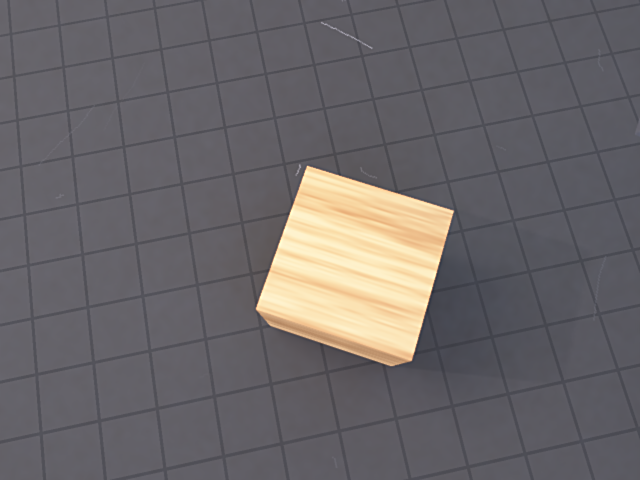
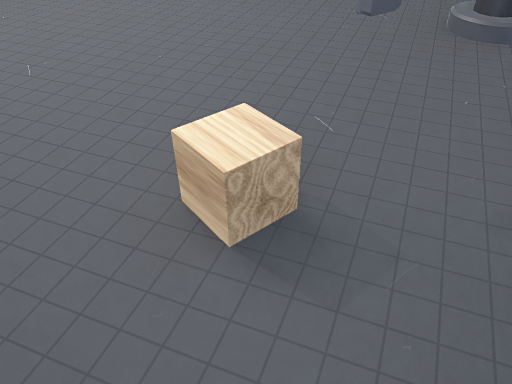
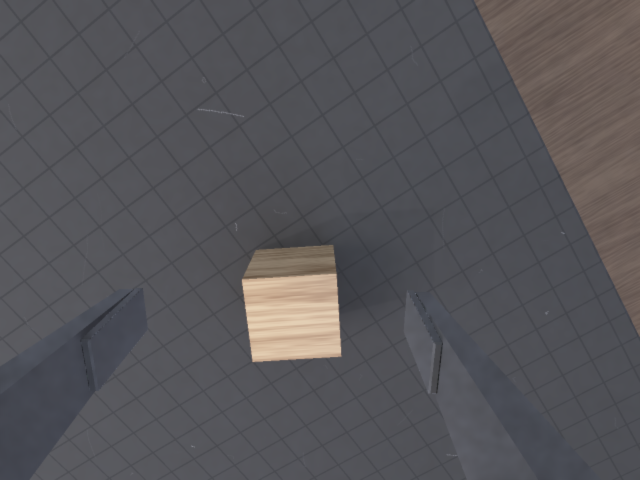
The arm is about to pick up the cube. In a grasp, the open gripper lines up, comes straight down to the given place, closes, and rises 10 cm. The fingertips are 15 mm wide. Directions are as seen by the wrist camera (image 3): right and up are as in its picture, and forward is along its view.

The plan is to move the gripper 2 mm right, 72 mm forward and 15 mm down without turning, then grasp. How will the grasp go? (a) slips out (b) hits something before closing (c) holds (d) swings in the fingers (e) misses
c
